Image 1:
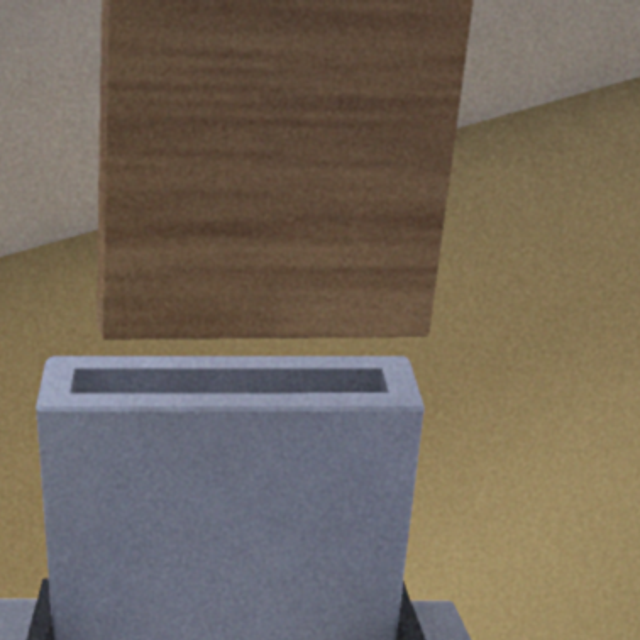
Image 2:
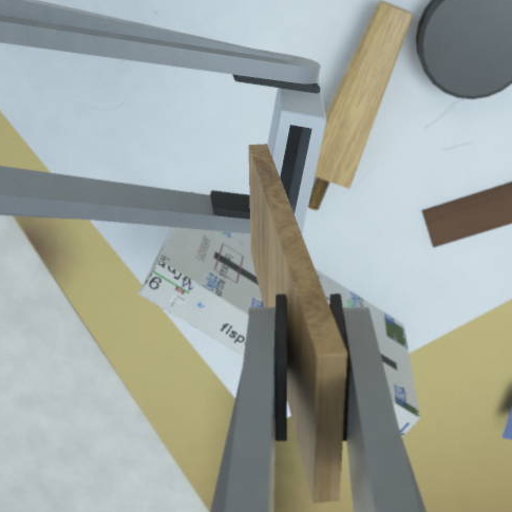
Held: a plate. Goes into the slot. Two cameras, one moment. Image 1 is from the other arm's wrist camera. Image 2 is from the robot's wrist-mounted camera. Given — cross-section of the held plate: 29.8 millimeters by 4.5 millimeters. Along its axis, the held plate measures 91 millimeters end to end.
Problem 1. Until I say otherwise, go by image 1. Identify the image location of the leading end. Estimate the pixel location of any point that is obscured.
[263, 332]

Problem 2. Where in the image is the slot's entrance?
[228, 380]

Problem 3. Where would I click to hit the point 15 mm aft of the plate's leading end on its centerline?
[276, 157]

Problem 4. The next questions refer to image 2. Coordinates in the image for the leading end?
[258, 200]

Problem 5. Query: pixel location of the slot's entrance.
[289, 184]

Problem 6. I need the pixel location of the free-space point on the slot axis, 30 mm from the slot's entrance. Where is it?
[289, 227]

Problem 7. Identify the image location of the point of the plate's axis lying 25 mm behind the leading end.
[272, 245]

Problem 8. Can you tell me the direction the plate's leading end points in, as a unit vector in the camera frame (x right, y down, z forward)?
[-0.10, -0.52, 0.85]

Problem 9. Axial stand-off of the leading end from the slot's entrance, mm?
8.3 mm

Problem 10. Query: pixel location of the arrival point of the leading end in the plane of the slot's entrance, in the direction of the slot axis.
[259, 190]

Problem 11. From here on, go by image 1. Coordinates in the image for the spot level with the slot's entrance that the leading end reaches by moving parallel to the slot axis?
[260, 415]

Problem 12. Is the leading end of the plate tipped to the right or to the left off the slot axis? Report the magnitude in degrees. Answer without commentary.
2° left

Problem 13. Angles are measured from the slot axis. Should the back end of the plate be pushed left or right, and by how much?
Left, 2°

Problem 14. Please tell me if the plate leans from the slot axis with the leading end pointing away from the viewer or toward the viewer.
toward

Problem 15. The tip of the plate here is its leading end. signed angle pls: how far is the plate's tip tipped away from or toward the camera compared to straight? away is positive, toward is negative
-9°

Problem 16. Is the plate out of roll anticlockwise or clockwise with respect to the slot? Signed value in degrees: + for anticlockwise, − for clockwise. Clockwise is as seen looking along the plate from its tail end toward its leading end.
+11

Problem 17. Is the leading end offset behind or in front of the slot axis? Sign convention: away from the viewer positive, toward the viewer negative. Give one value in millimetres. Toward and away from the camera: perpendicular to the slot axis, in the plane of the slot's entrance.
-7.2

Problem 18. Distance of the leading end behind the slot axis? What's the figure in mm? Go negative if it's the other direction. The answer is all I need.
-7.2
